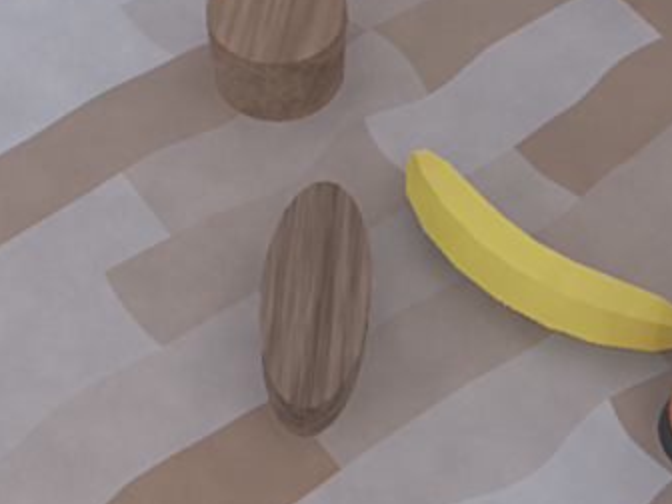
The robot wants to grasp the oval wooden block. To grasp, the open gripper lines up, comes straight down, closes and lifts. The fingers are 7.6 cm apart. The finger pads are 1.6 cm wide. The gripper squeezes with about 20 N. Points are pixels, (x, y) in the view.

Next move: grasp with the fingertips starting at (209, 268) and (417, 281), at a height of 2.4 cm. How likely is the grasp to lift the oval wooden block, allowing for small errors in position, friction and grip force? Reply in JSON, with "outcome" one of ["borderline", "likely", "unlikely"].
{"outcome": "borderline"}
